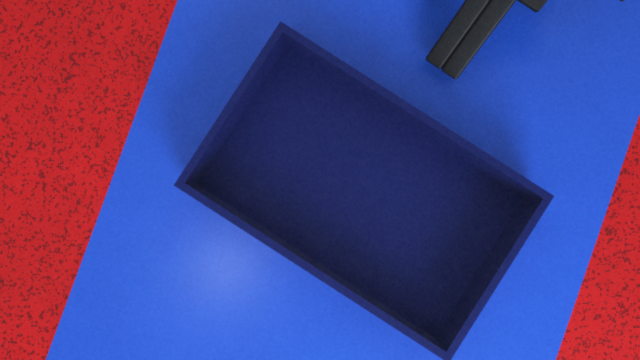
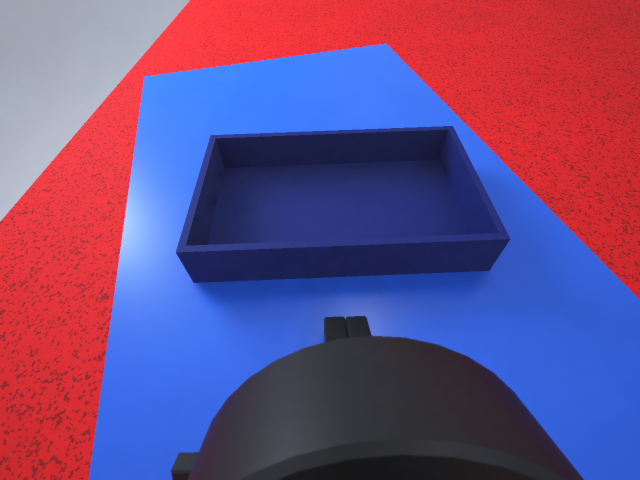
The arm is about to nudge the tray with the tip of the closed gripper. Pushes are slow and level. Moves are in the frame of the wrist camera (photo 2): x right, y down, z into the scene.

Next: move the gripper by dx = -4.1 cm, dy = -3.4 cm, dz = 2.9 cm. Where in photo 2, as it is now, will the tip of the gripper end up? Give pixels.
[268, 250]

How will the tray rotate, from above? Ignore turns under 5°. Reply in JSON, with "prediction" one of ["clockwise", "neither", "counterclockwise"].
{"prediction": "clockwise"}
